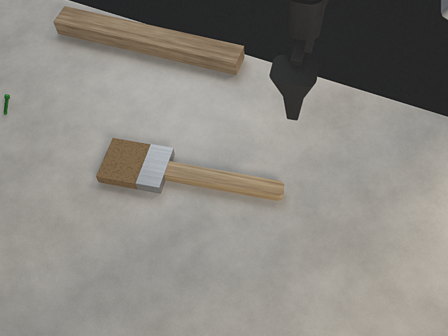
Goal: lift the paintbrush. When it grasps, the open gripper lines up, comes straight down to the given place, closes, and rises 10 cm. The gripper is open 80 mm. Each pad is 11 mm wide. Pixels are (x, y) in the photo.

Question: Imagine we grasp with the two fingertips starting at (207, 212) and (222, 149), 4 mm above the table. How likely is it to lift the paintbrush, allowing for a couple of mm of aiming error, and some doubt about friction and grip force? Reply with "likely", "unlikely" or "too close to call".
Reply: likely
